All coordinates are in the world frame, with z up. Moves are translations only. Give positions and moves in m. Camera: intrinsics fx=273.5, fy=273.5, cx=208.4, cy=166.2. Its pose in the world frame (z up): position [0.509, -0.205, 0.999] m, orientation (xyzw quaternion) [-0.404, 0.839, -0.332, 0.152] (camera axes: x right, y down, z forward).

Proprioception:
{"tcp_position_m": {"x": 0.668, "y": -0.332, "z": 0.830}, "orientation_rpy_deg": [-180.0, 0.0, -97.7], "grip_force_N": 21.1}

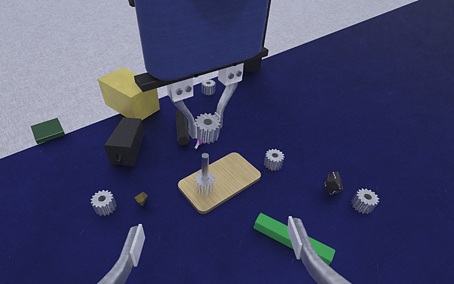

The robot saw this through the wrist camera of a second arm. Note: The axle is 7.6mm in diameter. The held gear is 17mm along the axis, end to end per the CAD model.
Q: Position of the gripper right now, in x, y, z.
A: {"x": 0.668, "y": -0.332, "z": 0.830}
